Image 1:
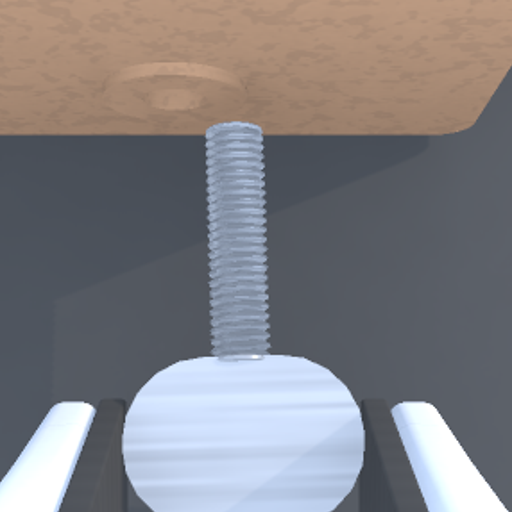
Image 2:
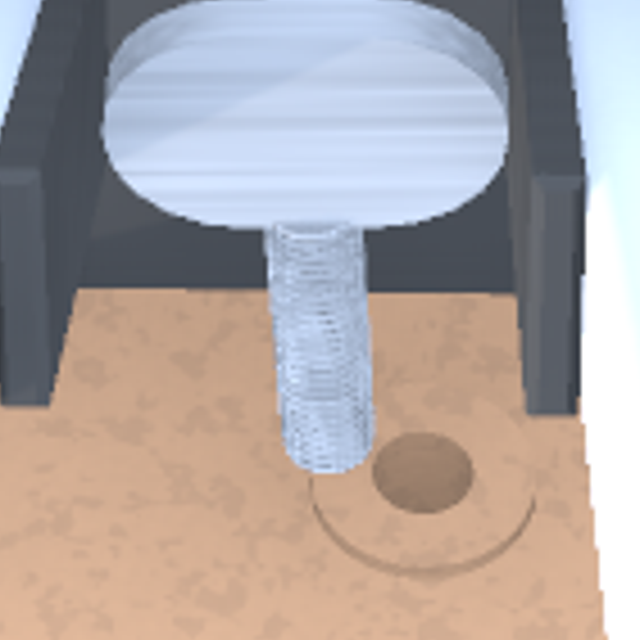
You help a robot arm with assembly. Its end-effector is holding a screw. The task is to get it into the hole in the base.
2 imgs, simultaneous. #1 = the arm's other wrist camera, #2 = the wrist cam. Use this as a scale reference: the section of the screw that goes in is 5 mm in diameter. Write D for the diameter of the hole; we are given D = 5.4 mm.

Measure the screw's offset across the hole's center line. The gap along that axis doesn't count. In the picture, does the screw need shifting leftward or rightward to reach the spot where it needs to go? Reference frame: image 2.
It needs shifting rightward.
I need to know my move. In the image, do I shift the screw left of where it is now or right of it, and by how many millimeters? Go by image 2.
Right of it, 5 mm
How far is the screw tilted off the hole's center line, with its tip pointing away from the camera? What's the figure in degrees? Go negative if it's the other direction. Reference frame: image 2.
1
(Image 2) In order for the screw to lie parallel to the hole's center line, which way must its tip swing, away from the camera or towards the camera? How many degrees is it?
towards, 1 degree
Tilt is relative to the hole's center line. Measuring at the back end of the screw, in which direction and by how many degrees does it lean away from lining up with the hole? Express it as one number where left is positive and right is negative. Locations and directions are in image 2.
+2°
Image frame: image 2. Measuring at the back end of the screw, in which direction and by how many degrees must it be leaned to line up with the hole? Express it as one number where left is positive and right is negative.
-2°
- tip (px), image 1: [234, 130]
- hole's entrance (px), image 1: [174, 99]
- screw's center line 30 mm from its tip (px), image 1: [245, 493]
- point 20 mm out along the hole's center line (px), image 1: [171, 333]
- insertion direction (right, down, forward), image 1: [0.00, -0.97, 0.23]
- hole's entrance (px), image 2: [422, 472]
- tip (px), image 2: [328, 438]
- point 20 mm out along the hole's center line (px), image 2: [428, 231]
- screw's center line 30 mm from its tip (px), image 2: [301, 54]
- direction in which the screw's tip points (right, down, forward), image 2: [0.07, 0.70, 0.72]
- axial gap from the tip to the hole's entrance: 3 mm
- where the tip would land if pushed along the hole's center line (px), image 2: [329, 468]
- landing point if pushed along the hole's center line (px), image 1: [234, 100]
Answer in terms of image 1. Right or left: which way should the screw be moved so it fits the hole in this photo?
left
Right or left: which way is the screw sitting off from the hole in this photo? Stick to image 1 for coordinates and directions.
right
